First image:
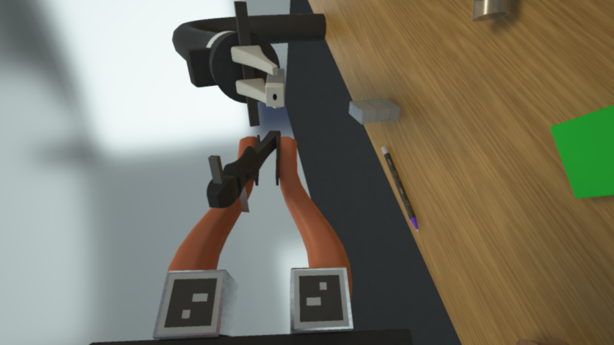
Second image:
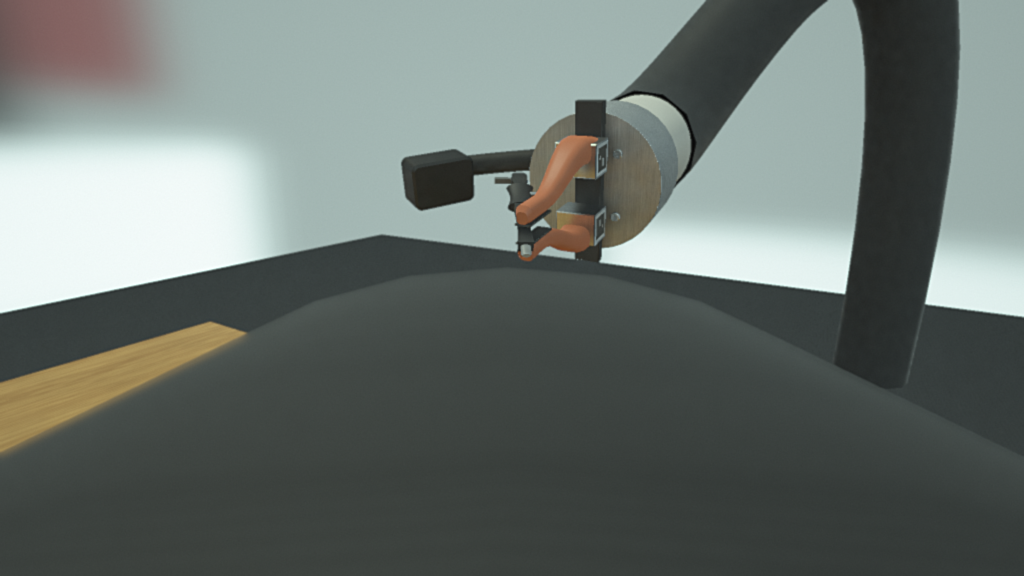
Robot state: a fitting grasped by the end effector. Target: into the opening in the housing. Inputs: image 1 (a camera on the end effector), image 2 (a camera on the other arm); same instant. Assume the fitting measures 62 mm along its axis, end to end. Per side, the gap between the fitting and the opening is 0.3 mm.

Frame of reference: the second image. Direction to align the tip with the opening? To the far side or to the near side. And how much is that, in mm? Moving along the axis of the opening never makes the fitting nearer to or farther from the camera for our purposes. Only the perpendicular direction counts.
near side, 6.3 mm

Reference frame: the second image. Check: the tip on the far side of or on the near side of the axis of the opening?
far side

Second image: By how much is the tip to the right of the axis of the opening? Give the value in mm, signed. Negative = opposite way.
-4.6

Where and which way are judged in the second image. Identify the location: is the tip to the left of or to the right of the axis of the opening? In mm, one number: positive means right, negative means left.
-4.6

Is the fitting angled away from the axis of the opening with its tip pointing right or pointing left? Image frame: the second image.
right

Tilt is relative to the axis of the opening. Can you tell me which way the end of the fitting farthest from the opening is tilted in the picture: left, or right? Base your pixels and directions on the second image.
Left
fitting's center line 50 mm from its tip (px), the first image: (232, 181)
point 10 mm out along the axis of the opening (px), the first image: (274, 103)
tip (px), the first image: (279, 133)
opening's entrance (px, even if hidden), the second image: (519, 323)
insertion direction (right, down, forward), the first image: [-0.06, -0.62, 0.78]
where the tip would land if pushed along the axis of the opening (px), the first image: (281, 88)
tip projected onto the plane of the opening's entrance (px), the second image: (499, 335)
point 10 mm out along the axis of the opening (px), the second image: (524, 306)
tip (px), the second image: (526, 255)

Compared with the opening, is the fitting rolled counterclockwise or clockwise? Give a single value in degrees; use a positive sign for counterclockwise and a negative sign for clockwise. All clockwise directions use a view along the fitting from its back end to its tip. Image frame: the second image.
+6
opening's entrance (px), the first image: (274, 97)

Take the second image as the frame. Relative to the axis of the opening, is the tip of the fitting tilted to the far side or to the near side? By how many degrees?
far side, 12°

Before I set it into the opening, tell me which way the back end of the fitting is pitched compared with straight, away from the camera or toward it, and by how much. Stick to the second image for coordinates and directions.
Toward the camera by 12°
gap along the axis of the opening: 60.2 mm
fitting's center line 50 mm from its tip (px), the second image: (519, 188)
